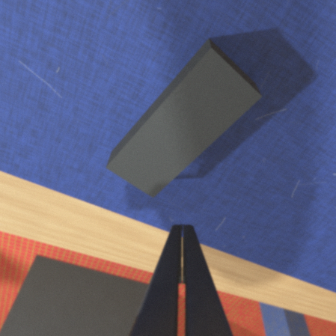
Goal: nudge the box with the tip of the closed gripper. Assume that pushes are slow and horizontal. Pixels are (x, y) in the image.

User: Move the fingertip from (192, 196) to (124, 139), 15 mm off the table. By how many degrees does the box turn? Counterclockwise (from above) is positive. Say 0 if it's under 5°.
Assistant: -39
